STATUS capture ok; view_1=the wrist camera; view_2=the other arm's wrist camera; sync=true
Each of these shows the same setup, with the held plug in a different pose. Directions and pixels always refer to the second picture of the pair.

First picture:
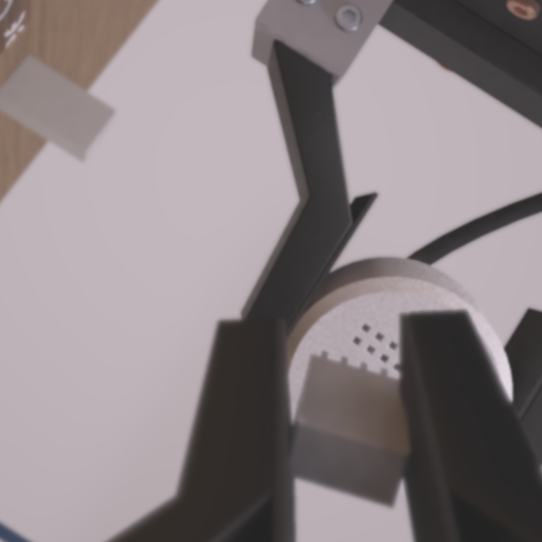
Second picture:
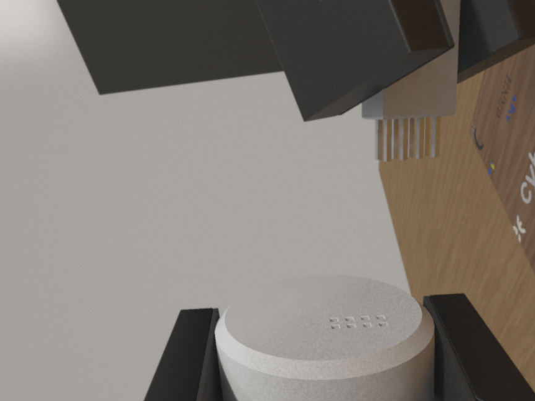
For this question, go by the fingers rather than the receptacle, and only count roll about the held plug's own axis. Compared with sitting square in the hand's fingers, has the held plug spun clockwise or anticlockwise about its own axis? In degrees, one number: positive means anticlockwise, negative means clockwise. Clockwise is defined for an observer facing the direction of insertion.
-18

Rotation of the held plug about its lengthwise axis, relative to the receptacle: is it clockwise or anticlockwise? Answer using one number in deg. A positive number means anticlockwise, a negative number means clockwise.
18

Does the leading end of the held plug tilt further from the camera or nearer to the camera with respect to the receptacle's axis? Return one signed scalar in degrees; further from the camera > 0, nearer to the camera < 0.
-2
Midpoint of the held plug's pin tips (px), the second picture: (406,158)
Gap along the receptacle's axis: 2.64 cm

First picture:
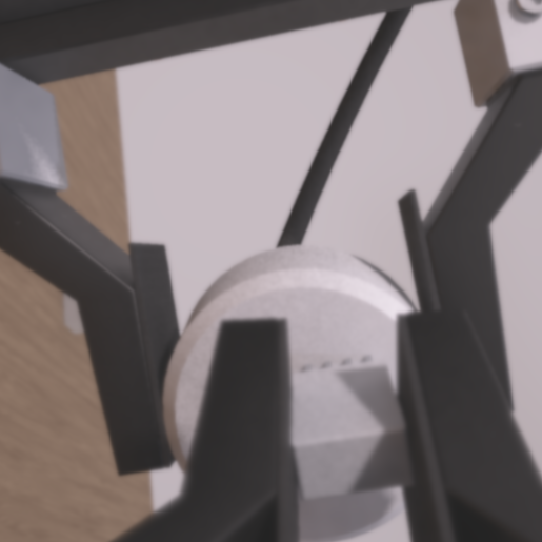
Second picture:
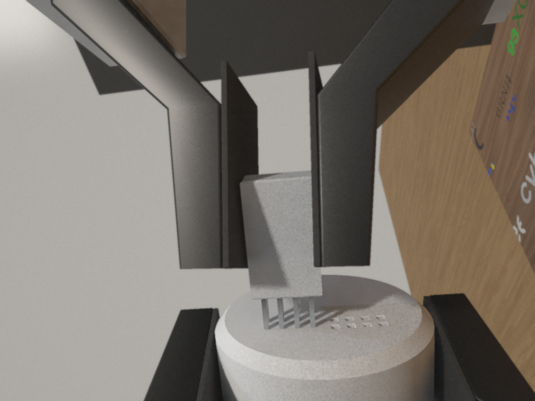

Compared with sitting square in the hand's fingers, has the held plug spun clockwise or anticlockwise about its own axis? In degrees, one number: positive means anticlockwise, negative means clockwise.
7

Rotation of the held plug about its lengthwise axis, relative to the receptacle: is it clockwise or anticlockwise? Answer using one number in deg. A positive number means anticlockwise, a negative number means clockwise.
-1

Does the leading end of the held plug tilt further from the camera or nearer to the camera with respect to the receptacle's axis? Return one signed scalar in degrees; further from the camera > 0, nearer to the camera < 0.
0
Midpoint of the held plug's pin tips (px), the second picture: (289,323)
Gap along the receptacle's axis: 0.01 cm

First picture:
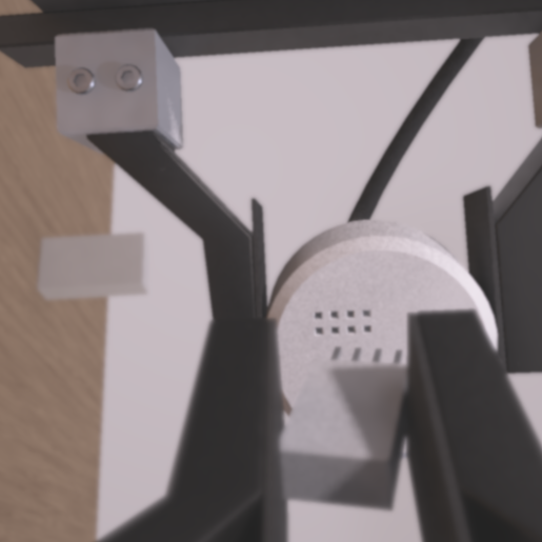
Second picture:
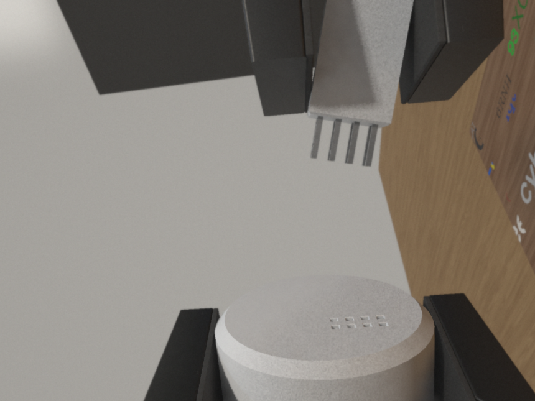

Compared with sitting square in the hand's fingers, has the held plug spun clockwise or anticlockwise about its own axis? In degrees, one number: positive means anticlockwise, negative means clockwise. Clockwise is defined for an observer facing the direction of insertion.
1

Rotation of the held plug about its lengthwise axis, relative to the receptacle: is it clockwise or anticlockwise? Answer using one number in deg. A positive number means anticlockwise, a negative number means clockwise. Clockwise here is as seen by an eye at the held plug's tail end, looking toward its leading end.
0

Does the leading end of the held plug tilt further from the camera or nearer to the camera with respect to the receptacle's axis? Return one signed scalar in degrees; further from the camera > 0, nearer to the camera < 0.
-9
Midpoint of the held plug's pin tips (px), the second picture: (339,162)
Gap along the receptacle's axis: 2.68 cm

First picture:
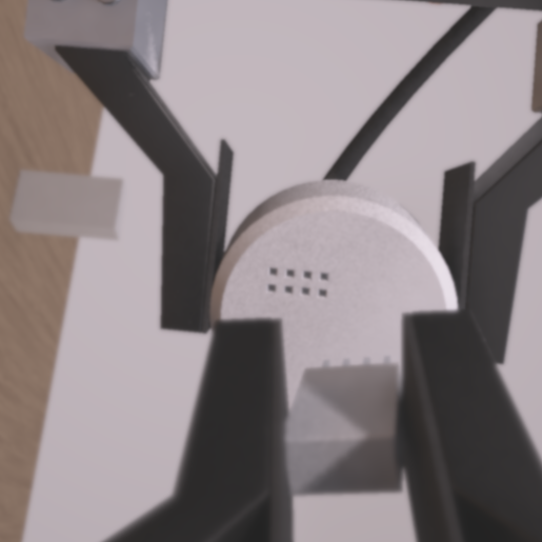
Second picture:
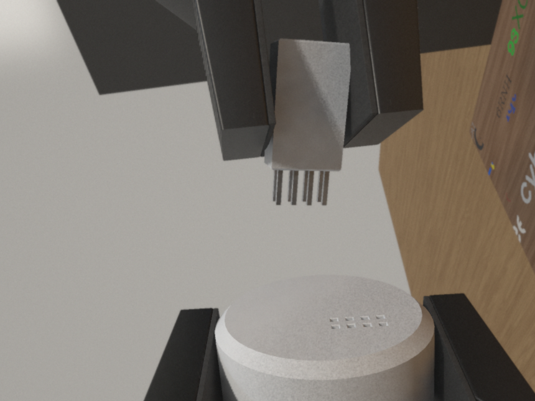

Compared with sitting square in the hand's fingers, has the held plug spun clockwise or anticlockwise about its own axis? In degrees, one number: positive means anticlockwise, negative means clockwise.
5

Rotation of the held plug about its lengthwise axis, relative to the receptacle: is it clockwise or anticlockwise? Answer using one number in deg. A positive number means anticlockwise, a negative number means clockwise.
13
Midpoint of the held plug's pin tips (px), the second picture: (299,203)
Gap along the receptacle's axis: 1.95 cm

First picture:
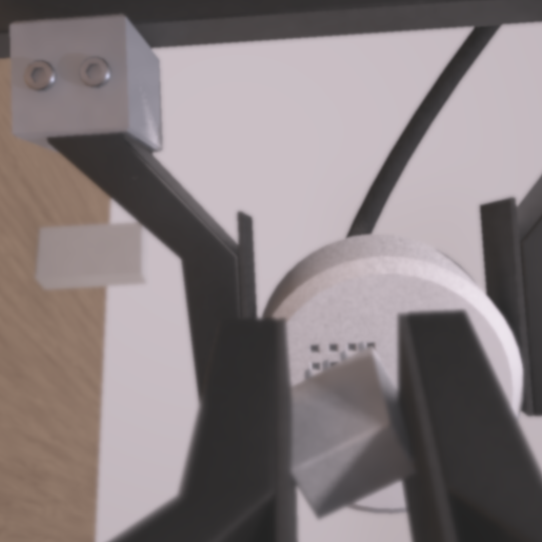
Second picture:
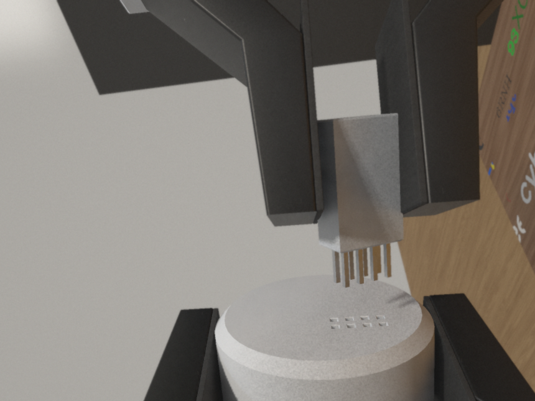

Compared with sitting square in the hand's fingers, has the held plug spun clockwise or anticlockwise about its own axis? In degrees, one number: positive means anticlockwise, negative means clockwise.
26

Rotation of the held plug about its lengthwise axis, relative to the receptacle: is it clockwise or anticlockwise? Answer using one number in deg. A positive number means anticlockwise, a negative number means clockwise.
26

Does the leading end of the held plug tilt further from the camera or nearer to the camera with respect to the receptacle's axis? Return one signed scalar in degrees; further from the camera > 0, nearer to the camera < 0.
-3
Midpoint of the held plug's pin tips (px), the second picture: (362,279)
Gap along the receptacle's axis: 0.81 cm
